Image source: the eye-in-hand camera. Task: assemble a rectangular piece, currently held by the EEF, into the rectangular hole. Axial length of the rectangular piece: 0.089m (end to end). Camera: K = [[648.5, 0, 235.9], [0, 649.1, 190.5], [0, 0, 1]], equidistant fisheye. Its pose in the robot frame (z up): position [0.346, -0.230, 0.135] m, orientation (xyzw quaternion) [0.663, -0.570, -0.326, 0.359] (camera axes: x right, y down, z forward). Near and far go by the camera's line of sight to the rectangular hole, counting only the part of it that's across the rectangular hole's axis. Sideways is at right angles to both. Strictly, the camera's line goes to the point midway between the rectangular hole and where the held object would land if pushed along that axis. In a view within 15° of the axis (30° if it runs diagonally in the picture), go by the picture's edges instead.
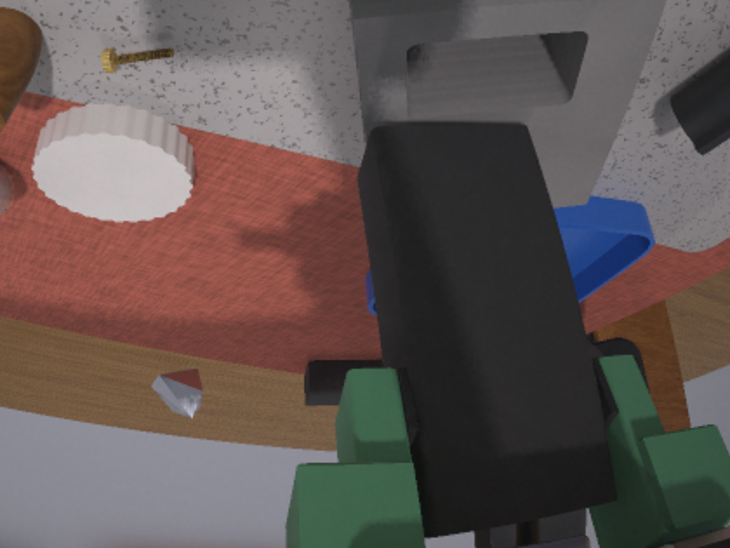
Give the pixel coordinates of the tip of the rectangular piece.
[441, 153]
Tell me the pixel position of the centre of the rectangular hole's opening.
[496, 76]
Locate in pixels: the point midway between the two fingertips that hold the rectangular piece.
[488, 393]
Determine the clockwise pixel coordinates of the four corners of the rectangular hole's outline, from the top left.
[406, 45], [590, 30], [570, 104], [407, 119]
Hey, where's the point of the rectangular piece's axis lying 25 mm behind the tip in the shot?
[462, 243]
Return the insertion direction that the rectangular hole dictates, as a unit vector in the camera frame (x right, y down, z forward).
[0.02, -0.85, 0.53]
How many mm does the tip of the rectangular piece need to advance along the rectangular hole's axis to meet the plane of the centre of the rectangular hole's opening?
4 mm
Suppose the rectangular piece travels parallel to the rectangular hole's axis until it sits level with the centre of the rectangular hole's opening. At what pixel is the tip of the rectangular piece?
[439, 141]
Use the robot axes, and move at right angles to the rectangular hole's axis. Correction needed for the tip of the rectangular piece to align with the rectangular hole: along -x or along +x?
+x
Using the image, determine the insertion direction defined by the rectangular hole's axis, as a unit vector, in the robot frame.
[0.00, 0.00, -1.00]
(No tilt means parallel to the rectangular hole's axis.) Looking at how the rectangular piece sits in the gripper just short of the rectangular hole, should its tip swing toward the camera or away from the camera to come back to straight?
Its tip should swing 3° away from the camera.
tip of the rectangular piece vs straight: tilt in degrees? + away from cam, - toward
-3°
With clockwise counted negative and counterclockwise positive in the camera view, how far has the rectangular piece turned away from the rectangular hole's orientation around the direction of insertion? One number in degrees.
-13°
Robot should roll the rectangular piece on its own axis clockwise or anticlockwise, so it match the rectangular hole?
anticlockwise
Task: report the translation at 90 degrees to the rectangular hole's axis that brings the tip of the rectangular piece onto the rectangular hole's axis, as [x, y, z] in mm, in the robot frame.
[26.4, -3.6, 0.0]
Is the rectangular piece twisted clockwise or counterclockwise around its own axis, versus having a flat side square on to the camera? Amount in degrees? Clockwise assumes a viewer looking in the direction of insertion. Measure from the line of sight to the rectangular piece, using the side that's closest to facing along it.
23° clockwise
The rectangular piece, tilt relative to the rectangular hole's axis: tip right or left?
Left
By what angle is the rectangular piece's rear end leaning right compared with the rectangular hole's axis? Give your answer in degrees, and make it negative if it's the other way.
3
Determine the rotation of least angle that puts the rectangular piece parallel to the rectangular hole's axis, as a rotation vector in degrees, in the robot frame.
[-4, 1, 0]
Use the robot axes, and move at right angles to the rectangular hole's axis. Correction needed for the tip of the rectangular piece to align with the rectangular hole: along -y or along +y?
-y
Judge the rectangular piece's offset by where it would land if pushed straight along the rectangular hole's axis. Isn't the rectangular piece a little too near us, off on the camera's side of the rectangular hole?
No
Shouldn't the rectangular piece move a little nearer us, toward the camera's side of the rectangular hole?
Yes
